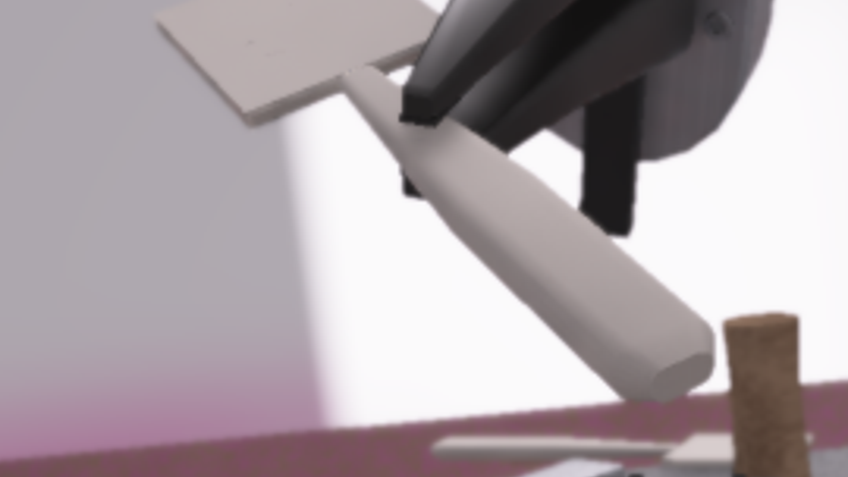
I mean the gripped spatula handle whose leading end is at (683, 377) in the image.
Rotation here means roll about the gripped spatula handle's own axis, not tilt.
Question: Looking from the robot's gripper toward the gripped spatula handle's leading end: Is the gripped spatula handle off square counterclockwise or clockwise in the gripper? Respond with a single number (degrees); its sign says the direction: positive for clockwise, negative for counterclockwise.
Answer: 16
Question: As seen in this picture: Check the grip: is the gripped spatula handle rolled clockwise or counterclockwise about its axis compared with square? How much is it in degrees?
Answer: Counterclockwise, 16°
